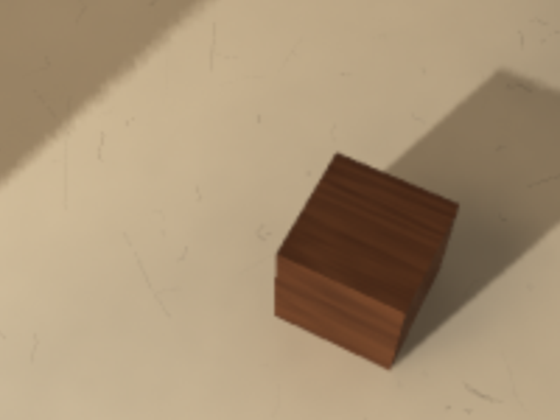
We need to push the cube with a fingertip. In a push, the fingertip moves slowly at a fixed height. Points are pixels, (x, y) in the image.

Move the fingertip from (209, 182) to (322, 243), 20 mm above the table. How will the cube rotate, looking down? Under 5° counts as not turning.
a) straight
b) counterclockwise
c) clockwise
a
